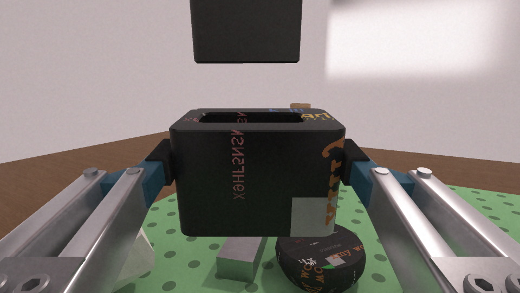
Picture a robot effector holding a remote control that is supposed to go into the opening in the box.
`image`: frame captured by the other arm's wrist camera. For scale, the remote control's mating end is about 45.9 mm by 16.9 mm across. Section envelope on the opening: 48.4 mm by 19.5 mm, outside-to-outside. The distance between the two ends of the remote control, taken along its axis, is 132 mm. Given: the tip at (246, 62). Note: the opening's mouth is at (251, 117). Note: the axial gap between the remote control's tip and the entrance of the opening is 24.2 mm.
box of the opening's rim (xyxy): [195, 112, 306, 121]
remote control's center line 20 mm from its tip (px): (245, 13)
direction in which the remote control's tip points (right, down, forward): [0.00, 0.94, 0.33]
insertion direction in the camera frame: [0.00, 0.94, 0.33]
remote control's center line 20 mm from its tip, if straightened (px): (245, 13)
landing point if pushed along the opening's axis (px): (247, 115)
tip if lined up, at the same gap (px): (250, 63)
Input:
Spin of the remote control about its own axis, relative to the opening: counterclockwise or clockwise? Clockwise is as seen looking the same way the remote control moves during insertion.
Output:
counterclockwise
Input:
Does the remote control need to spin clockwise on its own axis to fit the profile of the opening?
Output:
yes
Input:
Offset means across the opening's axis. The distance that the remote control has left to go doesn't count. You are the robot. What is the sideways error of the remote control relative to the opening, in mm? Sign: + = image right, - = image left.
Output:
-2 mm
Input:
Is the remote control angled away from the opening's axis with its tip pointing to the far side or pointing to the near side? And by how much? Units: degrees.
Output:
0°
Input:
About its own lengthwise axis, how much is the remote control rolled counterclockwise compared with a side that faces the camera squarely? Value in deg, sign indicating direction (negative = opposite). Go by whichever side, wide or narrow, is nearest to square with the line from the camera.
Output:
11
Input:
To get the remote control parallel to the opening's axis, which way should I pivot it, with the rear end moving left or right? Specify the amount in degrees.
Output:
0°
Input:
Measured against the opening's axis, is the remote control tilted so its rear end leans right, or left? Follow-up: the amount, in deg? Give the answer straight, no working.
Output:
0°
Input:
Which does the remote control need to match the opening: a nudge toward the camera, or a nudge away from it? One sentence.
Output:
It needs a nudge toward the camera.
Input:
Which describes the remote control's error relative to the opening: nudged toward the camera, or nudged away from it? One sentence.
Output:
It's nudged away from the camera.
